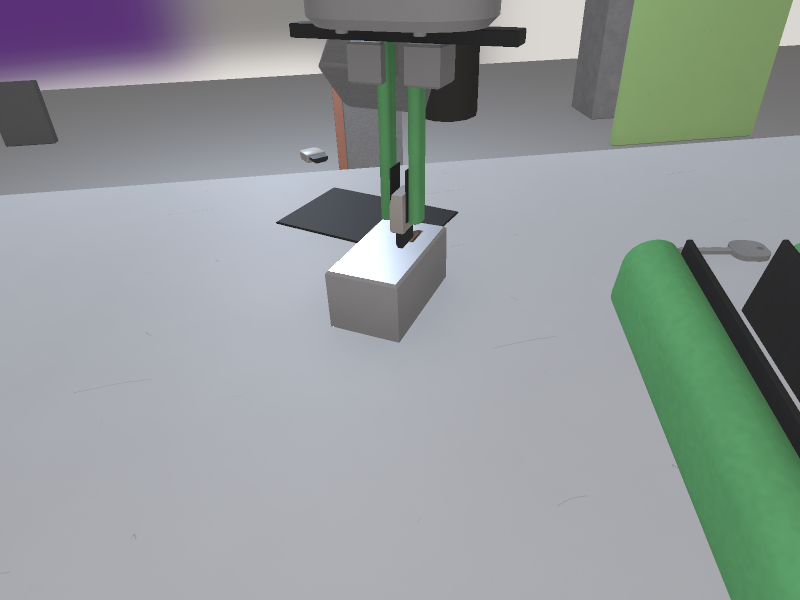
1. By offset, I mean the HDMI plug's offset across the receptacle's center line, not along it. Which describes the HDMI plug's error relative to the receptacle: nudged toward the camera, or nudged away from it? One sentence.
It's nudged toward the camera.
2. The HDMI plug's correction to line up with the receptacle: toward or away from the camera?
Away
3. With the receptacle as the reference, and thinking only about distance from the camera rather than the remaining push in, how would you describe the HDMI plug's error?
Closer to the camera than the target
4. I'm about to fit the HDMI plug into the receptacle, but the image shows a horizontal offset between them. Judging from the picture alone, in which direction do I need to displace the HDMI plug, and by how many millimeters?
Right, 5.2 mm.
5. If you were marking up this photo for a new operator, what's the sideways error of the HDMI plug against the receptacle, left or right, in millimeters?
Left, 5.2 mm
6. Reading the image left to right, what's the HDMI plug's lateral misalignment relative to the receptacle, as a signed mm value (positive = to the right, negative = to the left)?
-5.2 mm
